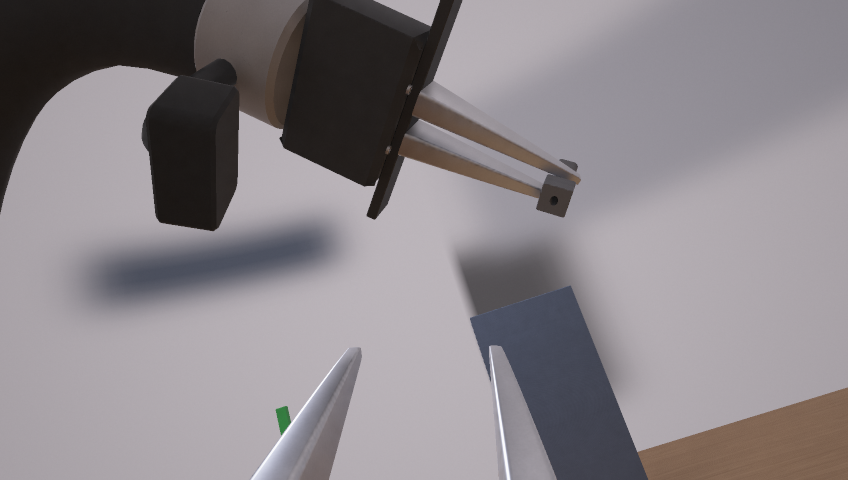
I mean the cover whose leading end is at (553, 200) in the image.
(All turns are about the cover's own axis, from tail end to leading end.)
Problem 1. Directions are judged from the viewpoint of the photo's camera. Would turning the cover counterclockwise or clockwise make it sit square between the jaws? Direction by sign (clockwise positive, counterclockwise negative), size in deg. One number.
12
